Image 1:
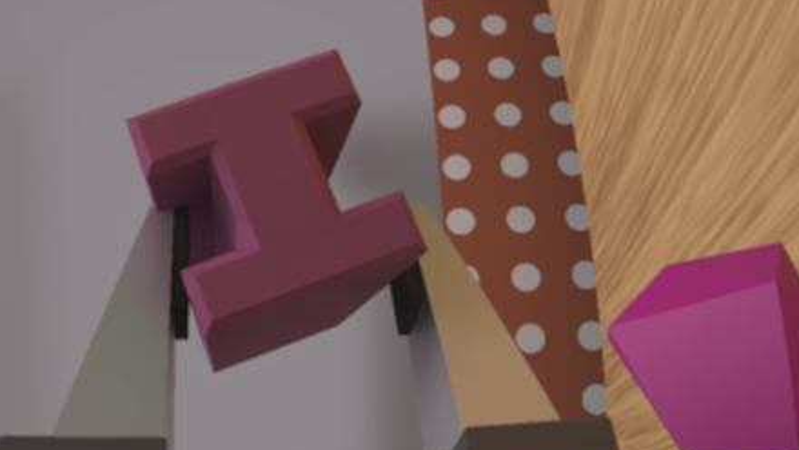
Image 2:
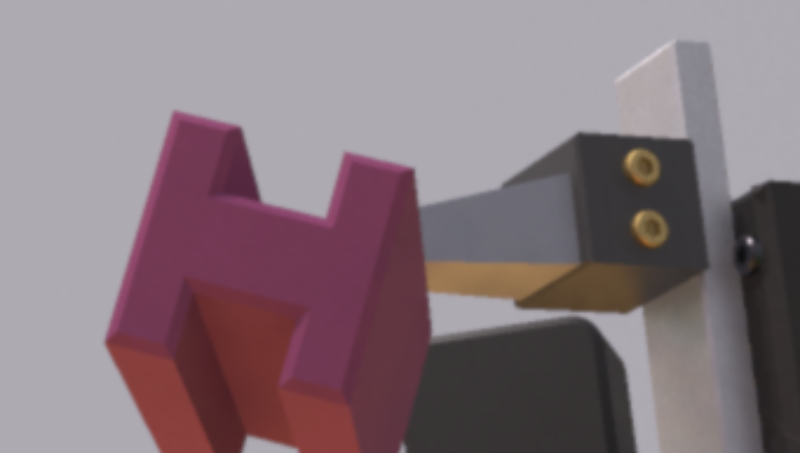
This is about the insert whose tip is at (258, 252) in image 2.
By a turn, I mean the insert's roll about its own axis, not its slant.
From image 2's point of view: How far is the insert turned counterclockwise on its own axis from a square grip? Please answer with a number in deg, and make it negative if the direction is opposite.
-20
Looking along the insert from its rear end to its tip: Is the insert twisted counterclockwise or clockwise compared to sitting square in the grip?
Counterclockwise
